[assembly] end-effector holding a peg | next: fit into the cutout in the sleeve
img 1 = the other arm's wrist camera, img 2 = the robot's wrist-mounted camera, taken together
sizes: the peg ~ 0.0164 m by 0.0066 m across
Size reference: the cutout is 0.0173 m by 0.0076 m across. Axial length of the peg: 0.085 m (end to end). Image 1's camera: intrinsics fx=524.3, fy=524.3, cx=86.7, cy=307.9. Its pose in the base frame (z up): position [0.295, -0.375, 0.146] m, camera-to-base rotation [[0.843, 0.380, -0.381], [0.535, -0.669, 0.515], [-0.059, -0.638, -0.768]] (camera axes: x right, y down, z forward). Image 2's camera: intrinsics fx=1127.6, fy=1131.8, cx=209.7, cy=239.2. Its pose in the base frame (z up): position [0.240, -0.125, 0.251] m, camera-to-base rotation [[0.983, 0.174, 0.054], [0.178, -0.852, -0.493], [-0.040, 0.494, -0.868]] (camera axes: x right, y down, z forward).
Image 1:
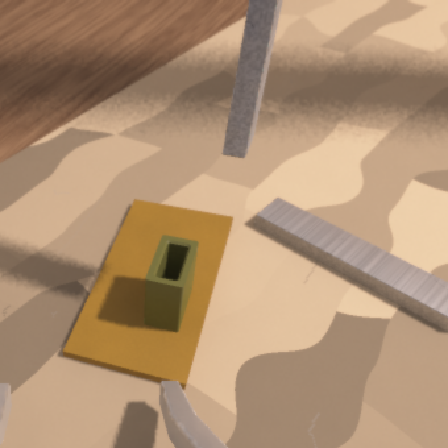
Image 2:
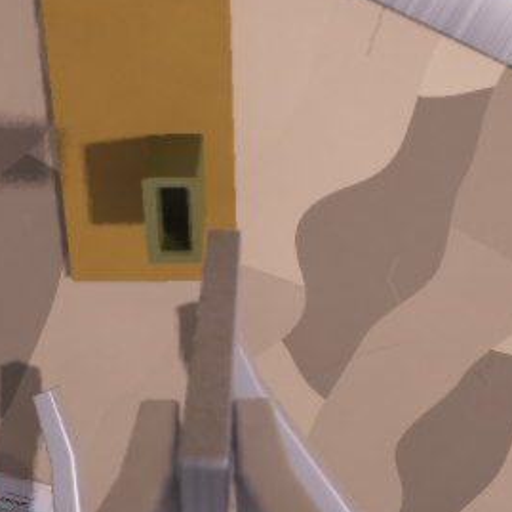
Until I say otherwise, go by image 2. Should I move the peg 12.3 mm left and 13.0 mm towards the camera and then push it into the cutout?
No. That move goes the wrong way. Swing the peg's tail end 9° away from the camera, pivoting on its leading end. Shift the peg 12.3 mm left and 13.0 mm away from the camera. Then guide it straight in.
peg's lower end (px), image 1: (238, 145)
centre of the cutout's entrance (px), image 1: (172, 259)
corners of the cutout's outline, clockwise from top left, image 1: (168, 241), (189, 245), (177, 279), (155, 275)
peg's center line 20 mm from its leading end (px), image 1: (252, 74)
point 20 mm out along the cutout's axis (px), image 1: (176, 214)
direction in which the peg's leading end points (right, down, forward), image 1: [0.01, 0.74, 0.67]
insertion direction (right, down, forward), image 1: [0.06, 0.64, 0.77]
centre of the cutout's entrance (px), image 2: (172, 221)
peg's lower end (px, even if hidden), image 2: (224, 267)
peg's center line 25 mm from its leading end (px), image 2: (220, 319)
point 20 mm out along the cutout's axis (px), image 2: (166, 264)
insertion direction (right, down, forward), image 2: [0.04, -0.49, 0.87]
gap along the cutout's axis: 40.1 mm
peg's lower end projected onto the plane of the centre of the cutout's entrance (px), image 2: (229, 177)
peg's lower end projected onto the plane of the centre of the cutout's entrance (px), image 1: (219, 246)
